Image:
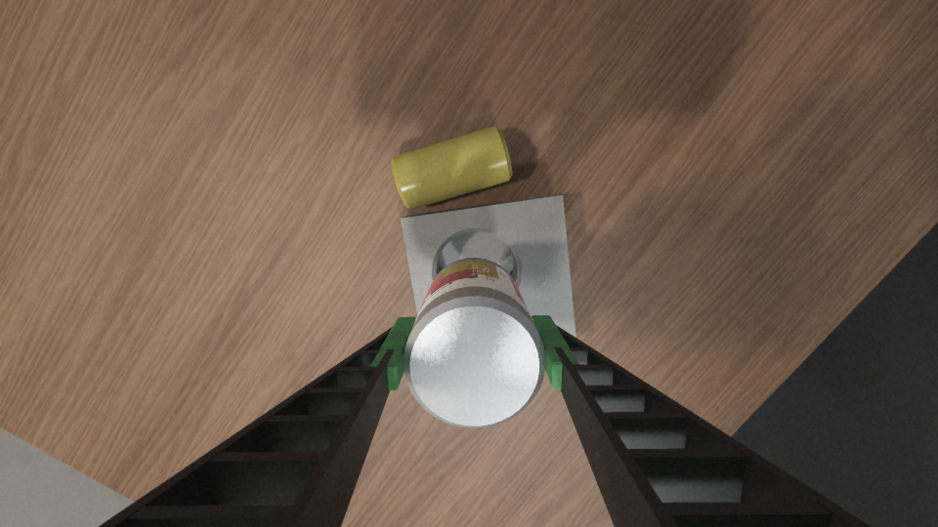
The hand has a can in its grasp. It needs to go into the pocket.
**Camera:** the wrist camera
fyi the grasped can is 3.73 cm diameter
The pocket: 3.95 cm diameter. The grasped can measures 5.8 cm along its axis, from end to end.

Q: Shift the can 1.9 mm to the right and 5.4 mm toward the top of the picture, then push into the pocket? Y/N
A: Yes. It's already straight, so go ahead.
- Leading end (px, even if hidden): (473, 301)
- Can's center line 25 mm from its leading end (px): (473, 322)
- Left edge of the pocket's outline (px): (435, 272)
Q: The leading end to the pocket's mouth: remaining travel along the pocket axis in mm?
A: Can't tell exactly from nearly end-on: about 27 to 47 mm. A look from the side would help.
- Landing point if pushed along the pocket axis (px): (472, 283)
